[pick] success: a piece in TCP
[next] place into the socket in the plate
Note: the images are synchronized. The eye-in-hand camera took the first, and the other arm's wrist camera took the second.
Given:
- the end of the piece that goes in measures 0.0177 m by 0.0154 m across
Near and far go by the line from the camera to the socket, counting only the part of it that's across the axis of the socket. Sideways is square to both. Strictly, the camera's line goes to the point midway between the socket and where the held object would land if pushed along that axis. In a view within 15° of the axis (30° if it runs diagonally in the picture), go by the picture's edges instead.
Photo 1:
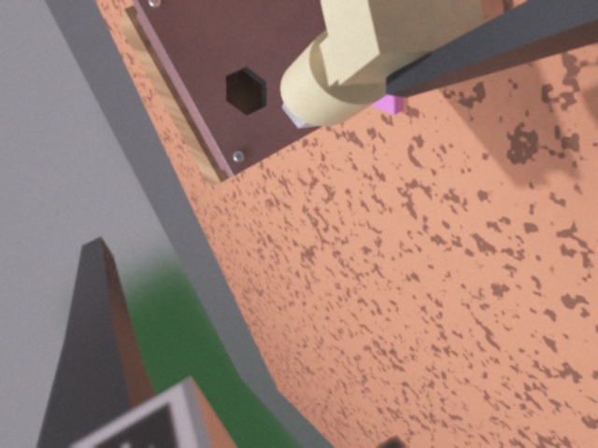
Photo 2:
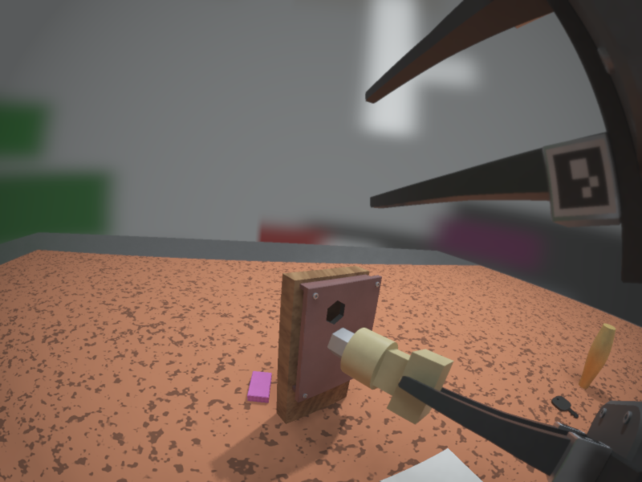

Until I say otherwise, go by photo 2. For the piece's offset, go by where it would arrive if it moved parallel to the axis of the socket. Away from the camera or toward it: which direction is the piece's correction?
Away from the camera.
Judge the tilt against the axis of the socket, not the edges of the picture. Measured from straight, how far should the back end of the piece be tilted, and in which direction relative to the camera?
4.4°, toward the camera
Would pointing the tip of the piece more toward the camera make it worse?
Yes
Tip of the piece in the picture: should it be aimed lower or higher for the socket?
higher
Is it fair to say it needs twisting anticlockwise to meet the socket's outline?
Yes
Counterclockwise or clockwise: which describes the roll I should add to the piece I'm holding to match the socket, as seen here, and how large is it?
Counterclockwise, 19.1°.
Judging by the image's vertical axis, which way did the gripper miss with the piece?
Down
